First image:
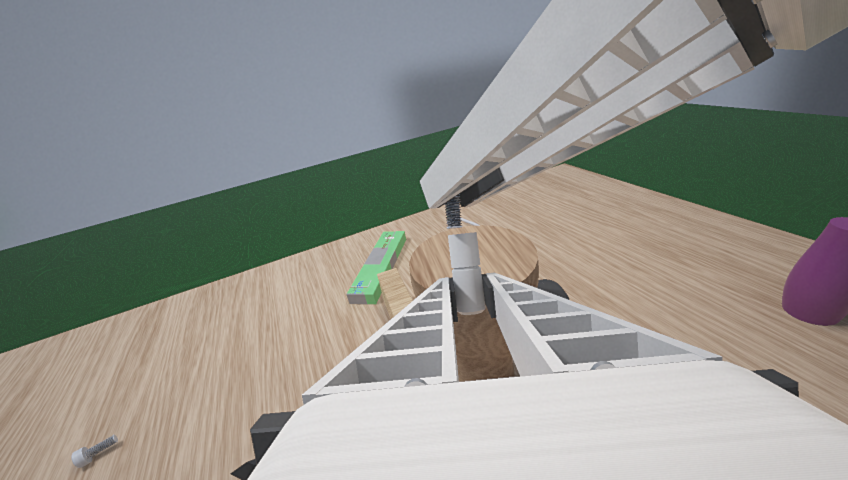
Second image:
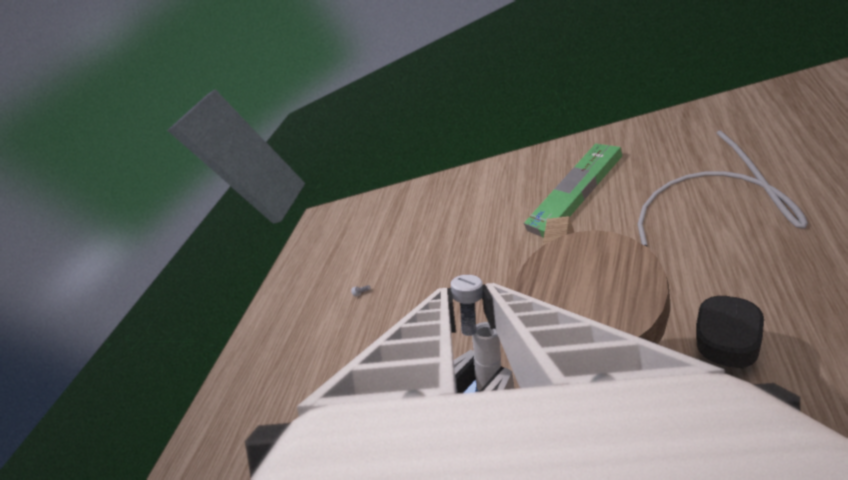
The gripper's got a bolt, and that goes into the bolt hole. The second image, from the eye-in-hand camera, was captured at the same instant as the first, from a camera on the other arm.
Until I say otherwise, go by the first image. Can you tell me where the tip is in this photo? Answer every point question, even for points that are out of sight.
(454, 227)
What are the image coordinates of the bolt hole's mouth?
(462, 233)
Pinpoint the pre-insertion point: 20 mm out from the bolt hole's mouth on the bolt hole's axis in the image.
(457, 194)
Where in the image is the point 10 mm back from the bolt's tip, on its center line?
(452, 207)
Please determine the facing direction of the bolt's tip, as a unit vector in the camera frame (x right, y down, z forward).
[0.09, 1.00, -0.04]
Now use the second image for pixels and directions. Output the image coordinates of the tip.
(468, 331)
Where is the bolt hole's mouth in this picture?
(485, 330)
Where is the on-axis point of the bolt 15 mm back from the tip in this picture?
(467, 306)
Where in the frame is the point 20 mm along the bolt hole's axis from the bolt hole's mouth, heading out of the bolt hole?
(483, 297)
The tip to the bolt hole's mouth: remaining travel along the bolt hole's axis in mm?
3.0 mm
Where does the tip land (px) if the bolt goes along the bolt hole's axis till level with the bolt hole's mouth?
(469, 336)
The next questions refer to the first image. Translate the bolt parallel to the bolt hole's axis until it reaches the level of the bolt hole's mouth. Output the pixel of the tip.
(455, 234)
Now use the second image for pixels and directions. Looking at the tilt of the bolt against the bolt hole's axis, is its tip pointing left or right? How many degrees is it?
2° left
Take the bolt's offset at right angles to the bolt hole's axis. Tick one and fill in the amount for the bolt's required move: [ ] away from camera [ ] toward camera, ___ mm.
Away from camera, 4.4 mm
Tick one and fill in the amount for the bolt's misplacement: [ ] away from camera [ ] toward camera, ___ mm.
Toward camera, 4.4 mm
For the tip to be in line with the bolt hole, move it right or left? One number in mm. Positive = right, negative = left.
8.7
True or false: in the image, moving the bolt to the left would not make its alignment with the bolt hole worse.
False
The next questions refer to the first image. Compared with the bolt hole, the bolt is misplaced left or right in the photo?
Left
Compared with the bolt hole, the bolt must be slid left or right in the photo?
Right
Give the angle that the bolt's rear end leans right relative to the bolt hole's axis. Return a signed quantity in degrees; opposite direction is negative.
1
